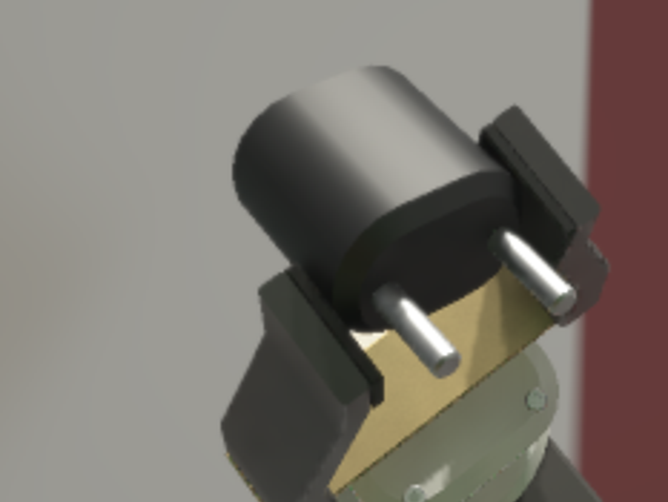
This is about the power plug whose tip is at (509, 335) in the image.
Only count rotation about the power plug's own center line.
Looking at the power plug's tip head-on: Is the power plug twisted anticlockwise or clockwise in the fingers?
Clockwise
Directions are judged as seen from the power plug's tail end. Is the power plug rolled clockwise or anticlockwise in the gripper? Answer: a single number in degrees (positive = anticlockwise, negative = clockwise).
+17.2
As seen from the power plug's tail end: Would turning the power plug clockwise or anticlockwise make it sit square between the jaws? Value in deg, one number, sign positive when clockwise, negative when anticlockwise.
+17.2
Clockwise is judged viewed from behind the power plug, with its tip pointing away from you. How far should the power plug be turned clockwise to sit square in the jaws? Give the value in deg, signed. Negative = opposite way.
+17.2
